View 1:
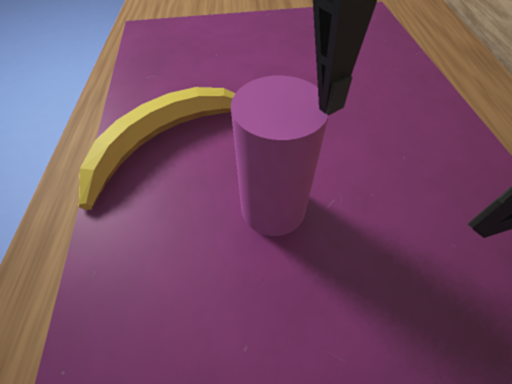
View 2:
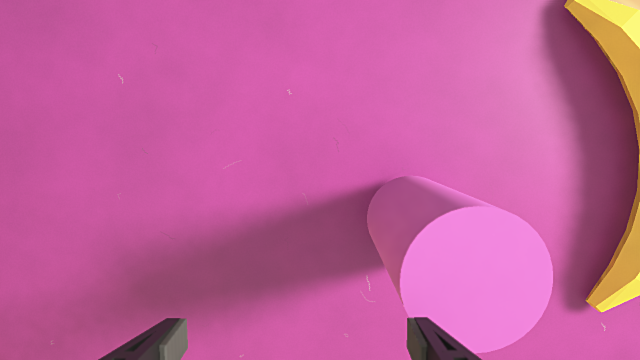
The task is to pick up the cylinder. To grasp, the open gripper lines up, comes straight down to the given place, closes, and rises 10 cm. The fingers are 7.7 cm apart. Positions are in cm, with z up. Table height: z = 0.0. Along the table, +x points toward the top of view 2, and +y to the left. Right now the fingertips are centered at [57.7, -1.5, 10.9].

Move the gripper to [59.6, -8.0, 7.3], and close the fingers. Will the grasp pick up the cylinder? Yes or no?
Yes

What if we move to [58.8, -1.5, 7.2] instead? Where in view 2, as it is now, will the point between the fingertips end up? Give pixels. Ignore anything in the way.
[302, 267]

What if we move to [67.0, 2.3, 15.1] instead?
[107, 22]

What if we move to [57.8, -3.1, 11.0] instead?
[344, 331]
